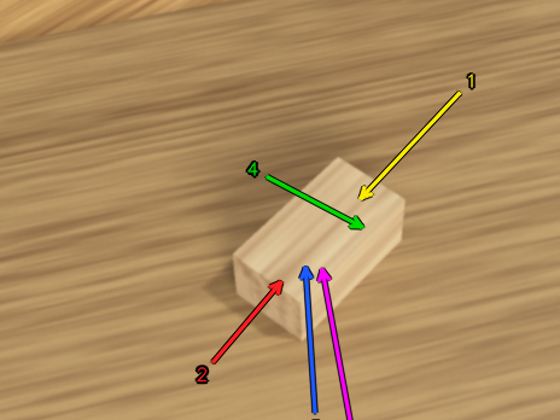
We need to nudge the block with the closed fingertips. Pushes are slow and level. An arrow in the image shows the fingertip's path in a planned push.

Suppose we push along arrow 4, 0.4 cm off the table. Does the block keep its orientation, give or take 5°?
No
